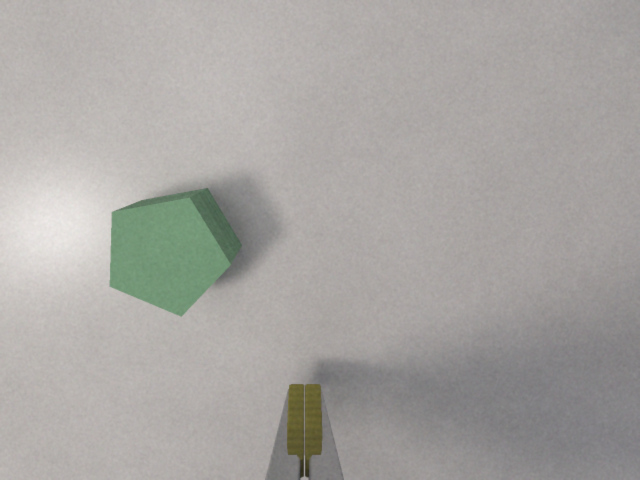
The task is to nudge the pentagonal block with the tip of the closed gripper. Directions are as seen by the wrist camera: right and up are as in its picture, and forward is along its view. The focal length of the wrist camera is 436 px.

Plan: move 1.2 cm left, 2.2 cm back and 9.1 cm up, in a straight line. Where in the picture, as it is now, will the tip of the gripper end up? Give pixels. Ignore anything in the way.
[258, 98]

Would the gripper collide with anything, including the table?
No
